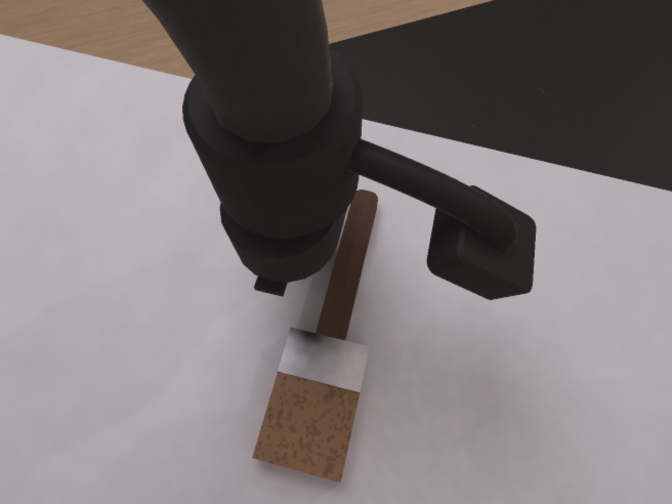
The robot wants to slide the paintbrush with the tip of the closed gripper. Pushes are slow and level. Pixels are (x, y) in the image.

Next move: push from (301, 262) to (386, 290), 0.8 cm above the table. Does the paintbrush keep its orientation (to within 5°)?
No.

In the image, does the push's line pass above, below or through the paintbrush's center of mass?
Above it

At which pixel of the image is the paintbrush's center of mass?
(329, 342)
